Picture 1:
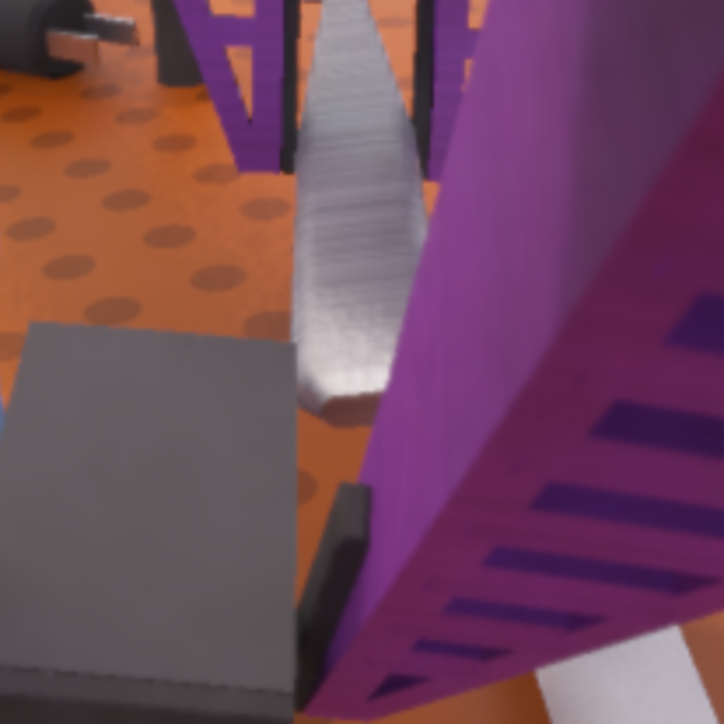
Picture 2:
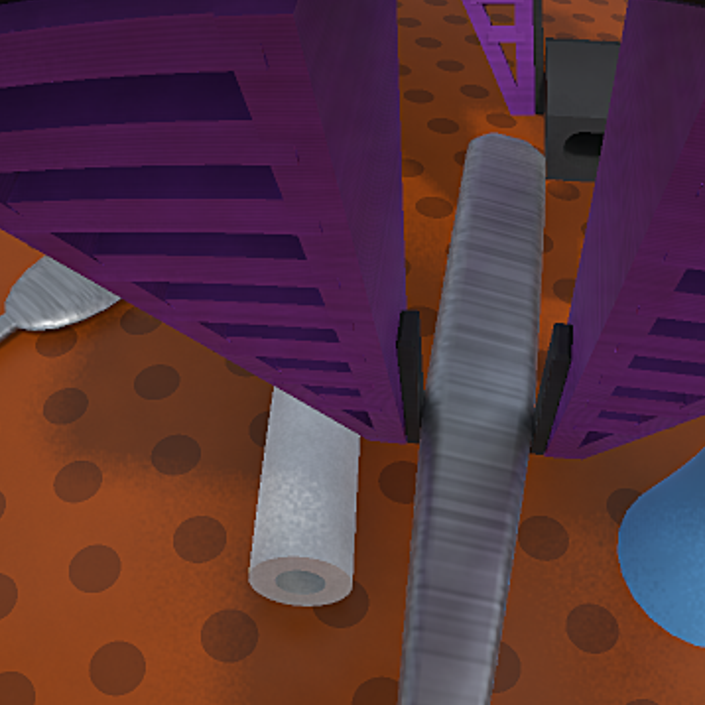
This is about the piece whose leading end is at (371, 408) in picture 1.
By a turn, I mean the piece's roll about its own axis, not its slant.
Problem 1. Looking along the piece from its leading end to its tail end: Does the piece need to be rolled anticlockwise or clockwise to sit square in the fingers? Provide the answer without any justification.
Clockwise

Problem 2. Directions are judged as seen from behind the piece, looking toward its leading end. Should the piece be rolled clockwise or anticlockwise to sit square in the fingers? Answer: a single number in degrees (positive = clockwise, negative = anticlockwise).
-12

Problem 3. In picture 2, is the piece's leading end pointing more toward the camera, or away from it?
Away

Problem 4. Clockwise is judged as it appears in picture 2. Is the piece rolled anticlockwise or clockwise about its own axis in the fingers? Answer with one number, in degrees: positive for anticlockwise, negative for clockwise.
-12

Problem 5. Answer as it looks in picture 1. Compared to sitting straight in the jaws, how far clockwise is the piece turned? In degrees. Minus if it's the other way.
-12
